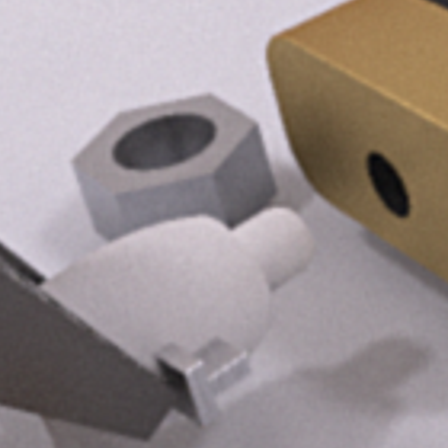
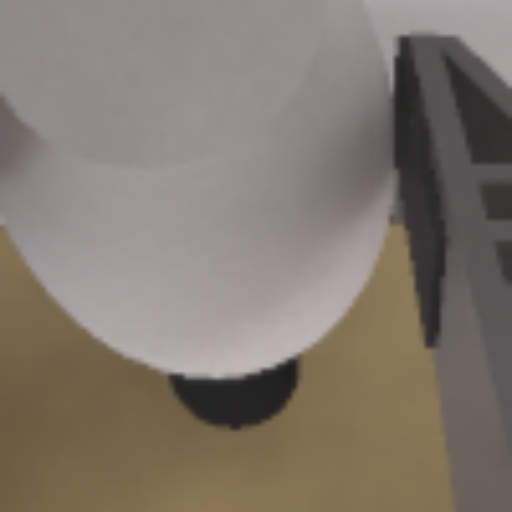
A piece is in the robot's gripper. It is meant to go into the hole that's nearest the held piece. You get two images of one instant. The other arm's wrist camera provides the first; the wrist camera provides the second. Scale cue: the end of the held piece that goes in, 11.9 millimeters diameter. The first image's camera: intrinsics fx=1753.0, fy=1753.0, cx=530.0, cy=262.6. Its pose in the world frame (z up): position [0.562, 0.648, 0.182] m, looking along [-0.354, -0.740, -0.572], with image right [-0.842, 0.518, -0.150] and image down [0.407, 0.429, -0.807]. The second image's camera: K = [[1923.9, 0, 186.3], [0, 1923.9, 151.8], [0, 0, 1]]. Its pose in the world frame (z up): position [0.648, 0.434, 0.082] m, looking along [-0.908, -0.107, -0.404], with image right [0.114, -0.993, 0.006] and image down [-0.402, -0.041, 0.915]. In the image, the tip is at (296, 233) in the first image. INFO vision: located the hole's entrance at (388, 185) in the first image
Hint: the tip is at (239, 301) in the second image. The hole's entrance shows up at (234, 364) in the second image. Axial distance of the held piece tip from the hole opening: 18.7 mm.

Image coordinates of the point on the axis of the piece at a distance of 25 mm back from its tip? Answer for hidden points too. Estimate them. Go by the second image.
(207, 192)

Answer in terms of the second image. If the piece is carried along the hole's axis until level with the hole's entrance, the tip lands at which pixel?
(235, 365)

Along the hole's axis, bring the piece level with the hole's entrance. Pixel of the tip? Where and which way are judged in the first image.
(387, 184)

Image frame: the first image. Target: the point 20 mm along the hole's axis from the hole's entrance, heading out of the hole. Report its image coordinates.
(289, 237)

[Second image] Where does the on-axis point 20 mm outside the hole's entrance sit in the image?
(238, 295)

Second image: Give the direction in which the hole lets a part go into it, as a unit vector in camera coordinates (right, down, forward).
[0.00, 0.40, 0.91]

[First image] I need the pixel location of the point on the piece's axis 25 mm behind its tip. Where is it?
(174, 310)

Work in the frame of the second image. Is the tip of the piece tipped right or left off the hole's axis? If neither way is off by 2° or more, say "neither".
right

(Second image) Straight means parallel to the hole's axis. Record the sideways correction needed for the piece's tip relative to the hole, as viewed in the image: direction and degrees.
Left, 7°

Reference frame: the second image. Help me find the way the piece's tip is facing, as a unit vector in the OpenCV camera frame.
[0.12, 0.40, 0.91]

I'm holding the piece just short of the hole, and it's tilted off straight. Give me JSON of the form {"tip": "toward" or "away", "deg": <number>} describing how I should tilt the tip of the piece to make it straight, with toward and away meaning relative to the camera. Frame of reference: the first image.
{"tip": "toward", "deg": 6}

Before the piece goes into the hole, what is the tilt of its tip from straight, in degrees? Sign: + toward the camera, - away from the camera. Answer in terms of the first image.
-6°
